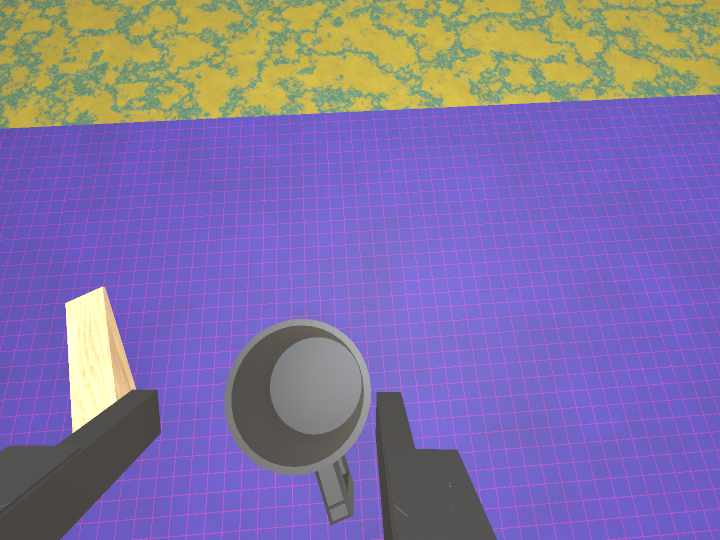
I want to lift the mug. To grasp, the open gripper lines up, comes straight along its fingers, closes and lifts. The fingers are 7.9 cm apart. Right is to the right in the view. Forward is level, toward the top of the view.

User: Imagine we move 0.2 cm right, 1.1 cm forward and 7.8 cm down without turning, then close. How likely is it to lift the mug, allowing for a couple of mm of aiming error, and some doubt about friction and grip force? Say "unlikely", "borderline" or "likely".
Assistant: likely

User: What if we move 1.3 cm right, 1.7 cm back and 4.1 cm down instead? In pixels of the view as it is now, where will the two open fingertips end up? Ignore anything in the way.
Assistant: (231, 437) and (398, 439)

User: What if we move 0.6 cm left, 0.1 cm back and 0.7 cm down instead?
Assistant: (154, 410) and (358, 412)

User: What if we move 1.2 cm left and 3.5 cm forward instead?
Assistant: (144, 315) and (343, 317)

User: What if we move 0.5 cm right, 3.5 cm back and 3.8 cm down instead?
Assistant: (207, 483) and (382, 484)
